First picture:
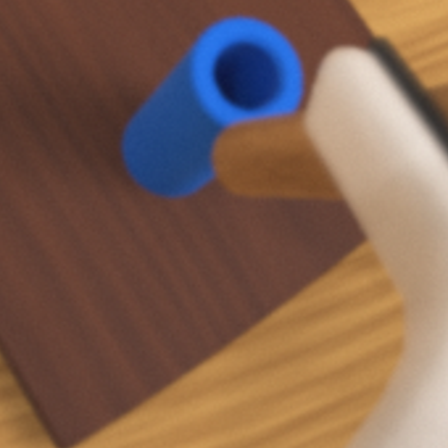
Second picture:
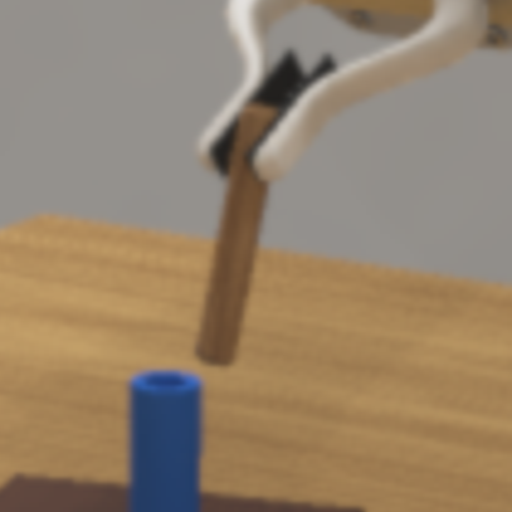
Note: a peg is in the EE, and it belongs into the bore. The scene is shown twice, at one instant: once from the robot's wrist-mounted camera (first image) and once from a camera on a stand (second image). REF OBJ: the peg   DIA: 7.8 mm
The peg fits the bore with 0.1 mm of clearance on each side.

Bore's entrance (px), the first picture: [248, 73]
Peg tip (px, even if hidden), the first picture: [242, 158]
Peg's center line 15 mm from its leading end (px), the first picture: [300, 154]
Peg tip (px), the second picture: [213, 364]
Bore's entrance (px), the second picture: [166, 380]
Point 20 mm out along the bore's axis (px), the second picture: [167, 276]
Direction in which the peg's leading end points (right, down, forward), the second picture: [-0.20, 0.96, 0.21]
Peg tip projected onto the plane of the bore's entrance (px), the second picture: [213, 373]
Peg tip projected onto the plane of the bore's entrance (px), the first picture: [236, 162]
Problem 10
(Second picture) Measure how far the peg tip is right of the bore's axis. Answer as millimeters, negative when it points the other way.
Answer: 8.9
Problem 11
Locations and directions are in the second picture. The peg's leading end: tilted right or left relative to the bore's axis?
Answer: Left
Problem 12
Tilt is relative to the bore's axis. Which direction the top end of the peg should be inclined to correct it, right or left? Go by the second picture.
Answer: It should be inclined to the left.
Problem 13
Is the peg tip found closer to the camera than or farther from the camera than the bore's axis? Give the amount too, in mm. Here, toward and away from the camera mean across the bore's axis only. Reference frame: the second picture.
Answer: Farther, 5.2 mm
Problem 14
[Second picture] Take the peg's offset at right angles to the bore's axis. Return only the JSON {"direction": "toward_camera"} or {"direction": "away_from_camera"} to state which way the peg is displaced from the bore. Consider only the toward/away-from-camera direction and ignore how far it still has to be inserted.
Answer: {"direction": "away_from_camera"}
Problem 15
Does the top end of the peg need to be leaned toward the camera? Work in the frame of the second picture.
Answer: Yes
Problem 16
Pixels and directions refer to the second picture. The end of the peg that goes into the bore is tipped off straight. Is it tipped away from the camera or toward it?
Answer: toward
